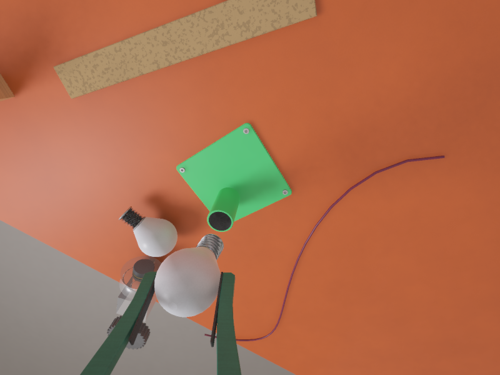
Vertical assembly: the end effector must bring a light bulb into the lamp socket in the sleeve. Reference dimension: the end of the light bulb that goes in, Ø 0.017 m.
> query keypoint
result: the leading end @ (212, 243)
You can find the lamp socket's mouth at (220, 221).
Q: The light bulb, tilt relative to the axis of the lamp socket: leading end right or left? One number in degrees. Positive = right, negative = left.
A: 8
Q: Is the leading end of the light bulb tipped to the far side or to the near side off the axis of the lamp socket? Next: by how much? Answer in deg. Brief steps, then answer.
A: If it were straight, the light bulb would be seen about 43° from end-on
It's seen about 40° from end-on
Its rear end leans 43 - 40 = 3° to the near side, so its leading end points to the far side
So: 3° to the far side
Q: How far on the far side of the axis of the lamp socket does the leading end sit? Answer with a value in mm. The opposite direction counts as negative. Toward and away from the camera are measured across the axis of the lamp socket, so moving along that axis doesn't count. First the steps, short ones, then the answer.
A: Leading end at (212, 243), lamp socket at (220, 221)
Gap along the axis ≈ 24.2 mm
Pushed straight in, it lands at (220, 223)
Its miss has a component of 1.7 px to the far side
Scale that way ≈ 1.0 px/mm
Offset = 1.7 / 1.0 = 1.7 mm
So: 1.7
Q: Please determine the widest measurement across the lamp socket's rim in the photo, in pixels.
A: 23
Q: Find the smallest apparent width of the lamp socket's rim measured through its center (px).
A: 18
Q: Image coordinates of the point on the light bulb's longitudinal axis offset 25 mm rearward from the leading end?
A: (198, 265)
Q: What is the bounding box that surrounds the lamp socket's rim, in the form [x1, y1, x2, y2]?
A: [208, 211, 231, 230]
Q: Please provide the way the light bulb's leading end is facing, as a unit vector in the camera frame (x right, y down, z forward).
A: [0.22, -0.36, 0.91]
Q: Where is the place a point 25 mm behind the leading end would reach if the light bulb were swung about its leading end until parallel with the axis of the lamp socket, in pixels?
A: (203, 269)
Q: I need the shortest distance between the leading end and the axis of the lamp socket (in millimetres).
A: 1.8
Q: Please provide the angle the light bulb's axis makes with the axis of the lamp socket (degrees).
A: 9
